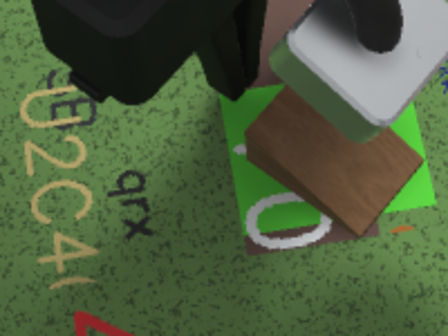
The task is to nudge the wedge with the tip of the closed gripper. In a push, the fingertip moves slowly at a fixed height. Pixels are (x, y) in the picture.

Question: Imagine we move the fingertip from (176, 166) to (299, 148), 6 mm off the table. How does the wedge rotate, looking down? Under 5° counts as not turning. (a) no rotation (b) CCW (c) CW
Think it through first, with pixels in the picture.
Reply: In the picture, it goes mostly right.
The center of mass is at (320, 141).
The push's line passes through the center of mass.
Pushing right, through the center of mass, slides it with almost no turn.
Answer: a
